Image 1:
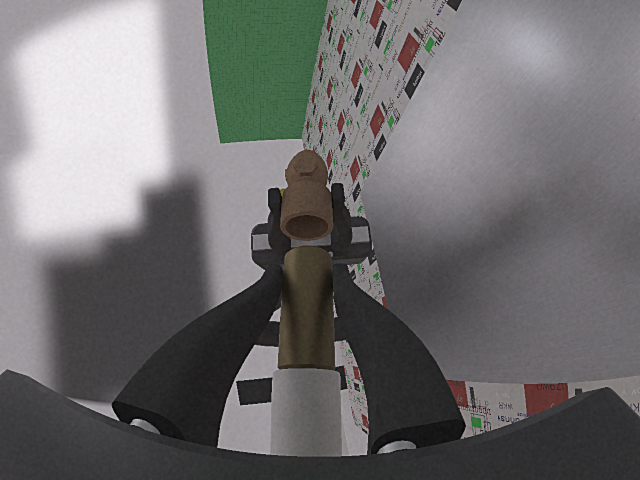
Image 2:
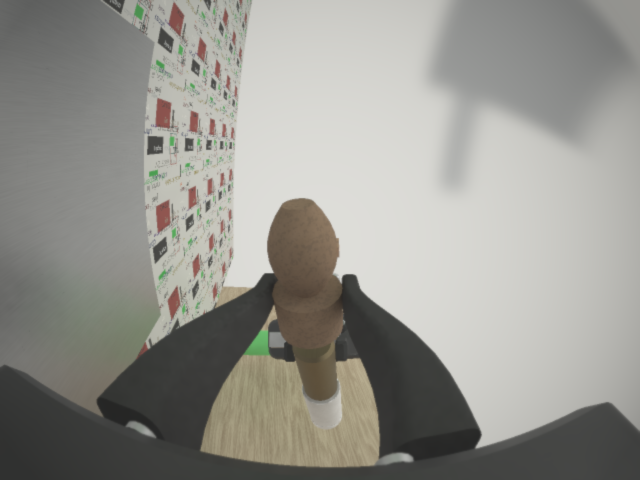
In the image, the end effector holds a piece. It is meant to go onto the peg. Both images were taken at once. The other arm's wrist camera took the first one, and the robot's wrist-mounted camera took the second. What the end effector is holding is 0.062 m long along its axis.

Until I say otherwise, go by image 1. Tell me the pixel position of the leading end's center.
(306, 227)
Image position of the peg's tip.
(308, 256)
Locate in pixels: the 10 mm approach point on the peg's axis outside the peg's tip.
(308, 240)
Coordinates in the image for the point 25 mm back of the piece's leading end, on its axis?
(306, 194)
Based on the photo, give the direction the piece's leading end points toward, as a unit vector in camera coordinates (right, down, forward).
[0.02, 0.86, -0.51]
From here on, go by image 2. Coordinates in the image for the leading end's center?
(311, 325)
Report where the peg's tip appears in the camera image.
(313, 343)
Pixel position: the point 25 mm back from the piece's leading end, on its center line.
(306, 284)
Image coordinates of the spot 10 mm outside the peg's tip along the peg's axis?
(311, 332)
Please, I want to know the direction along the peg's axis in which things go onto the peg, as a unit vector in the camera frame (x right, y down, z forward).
[0.08, 0.83, 0.55]
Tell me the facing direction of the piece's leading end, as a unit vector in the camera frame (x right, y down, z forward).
[0.06, 0.88, 0.47]
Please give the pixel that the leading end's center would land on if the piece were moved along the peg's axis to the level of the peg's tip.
(315, 351)
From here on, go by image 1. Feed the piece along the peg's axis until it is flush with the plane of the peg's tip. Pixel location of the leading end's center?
(305, 262)
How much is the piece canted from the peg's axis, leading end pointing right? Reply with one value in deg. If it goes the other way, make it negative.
+1
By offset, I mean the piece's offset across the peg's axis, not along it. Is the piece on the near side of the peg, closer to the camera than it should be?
No
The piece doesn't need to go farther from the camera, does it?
No, it doesn't.
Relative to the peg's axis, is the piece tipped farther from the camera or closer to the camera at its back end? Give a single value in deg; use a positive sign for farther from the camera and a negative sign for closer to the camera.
-6
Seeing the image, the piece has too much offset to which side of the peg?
The left
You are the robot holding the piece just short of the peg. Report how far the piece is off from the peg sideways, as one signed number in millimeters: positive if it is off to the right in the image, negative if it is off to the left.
-1.2 mm
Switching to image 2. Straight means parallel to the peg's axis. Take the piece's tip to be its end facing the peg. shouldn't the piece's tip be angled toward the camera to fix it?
no
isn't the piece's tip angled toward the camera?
yes
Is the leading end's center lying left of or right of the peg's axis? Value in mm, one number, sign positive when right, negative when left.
+0.6
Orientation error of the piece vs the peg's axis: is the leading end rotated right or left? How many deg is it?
2° left
